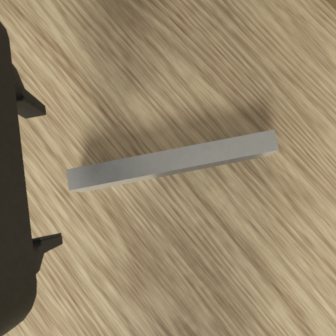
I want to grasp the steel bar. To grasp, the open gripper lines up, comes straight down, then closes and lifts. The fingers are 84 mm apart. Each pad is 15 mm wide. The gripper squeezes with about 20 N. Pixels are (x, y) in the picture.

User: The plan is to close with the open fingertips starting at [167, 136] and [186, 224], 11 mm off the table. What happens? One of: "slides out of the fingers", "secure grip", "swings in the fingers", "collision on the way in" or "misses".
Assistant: secure grip
